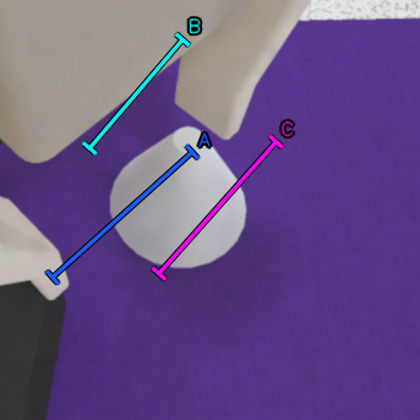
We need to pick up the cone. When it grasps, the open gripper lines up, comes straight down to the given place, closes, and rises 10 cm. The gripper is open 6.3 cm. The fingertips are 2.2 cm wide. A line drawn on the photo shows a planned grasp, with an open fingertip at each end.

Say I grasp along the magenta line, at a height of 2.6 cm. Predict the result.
It slips out of the fingers as they lift.
